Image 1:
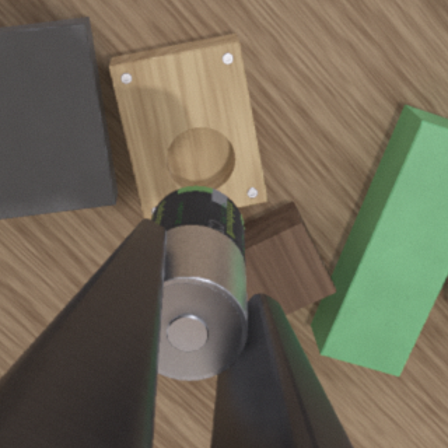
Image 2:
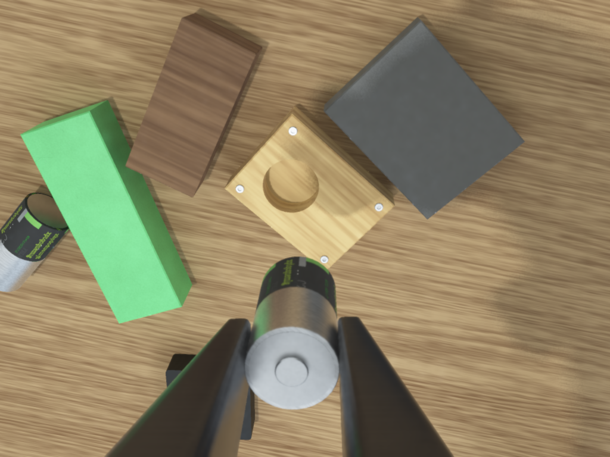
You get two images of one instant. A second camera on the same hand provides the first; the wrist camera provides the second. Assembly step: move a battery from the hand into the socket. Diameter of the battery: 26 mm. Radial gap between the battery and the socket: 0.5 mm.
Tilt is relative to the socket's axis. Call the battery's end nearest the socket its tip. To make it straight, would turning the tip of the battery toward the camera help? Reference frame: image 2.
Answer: Yes

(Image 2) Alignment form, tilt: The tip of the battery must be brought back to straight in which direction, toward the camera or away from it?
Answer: The tip must be brought back 5° toward the camera.

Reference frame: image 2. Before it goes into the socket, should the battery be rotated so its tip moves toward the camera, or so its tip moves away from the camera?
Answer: It should be rotated so its tip moves toward the camera.

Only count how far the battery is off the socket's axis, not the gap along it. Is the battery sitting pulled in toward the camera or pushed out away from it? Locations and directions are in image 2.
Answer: Pushed out away from the camera, 3.9 mm.

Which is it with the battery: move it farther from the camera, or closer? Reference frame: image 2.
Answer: Move it closer to the camera, 3.9 mm.

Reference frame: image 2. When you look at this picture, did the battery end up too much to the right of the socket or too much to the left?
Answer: right

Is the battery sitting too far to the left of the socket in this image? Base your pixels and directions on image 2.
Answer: No

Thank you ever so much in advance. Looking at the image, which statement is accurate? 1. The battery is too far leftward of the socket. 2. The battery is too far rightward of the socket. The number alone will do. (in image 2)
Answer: 2
